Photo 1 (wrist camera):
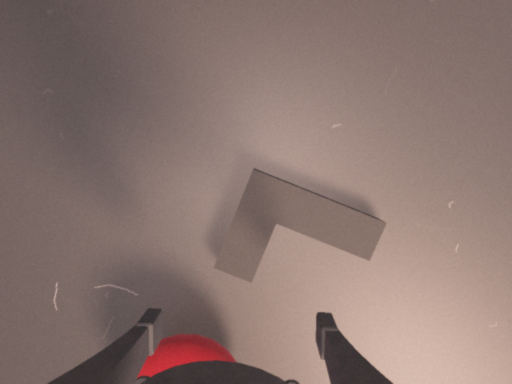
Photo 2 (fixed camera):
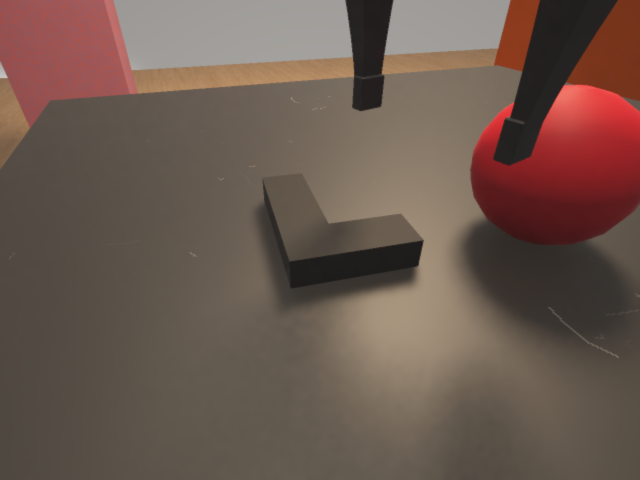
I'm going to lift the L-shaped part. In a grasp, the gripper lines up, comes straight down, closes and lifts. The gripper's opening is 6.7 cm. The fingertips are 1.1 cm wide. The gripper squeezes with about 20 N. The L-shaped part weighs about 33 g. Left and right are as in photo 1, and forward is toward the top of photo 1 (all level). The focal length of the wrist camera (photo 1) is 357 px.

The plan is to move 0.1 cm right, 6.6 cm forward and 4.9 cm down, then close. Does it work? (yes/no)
no
